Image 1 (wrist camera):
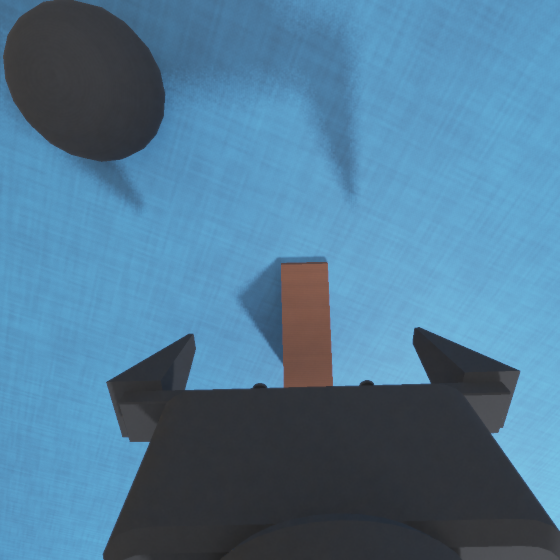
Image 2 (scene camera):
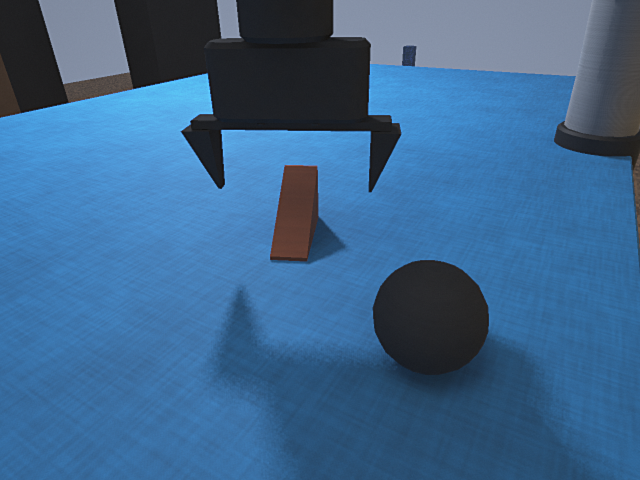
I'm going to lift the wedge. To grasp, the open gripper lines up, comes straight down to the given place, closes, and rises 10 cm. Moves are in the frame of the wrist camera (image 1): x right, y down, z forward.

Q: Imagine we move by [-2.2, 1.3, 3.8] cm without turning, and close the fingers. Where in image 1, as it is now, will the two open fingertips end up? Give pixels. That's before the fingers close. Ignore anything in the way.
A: [173, 352] and [348, 347]

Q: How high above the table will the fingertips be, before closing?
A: 1.6 cm

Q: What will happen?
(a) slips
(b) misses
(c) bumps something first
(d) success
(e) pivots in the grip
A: d

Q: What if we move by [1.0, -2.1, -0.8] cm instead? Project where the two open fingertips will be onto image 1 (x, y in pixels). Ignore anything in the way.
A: [212, 297] and [442, 290]
